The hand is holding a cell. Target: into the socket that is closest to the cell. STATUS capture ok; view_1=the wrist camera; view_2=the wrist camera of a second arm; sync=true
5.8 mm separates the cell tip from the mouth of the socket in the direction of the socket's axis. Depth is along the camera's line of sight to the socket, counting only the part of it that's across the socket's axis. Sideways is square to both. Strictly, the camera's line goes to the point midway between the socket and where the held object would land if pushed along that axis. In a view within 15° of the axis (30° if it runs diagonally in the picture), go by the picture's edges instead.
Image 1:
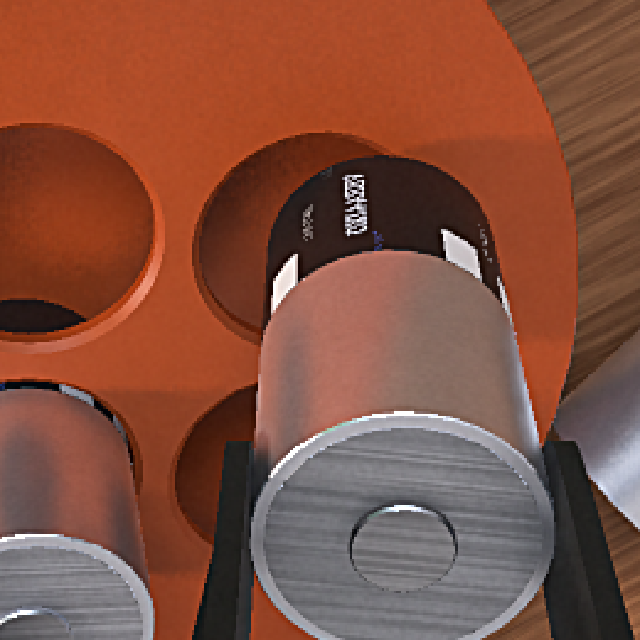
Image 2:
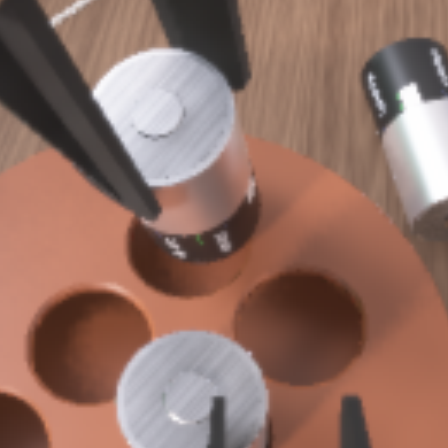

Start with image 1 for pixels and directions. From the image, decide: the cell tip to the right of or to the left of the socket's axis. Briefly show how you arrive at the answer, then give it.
Tip at (380, 256), socket at (314, 245)
Gap along the axis ≈ 5.8 mm
Pushed straight in, it lands at (371, 238)
Its miss has a component of 54.0 px right
Scale that way ≈ 6.74 px/mm
Offset = 54.0 / 6.74 = 8.0 mm
Answer: Right
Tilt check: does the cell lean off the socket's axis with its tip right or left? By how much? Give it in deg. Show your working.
Tip at (380, 256)
50 mm back along its center line: (397, 476)
If it were straight, that would be at (489, 460)
The difference has a component of 89.8 px left
At about 8.8 px/mm, that's 89.8 / 8.8 = 10.2 mm
Its back end leans asin(10.2 / 50) = 12° that way, so its tip points right
Answer: Right, 12 degrees
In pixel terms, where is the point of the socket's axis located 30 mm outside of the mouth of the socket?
(362, 352)
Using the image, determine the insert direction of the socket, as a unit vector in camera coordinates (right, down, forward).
[-0.21, -0.37, 0.91]
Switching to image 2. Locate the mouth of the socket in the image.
(188, 240)
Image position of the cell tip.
(203, 207)
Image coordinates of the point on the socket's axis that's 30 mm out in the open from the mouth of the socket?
(178, 184)
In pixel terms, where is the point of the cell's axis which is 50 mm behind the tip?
(168, 135)
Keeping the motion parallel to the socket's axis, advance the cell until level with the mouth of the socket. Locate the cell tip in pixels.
(204, 217)
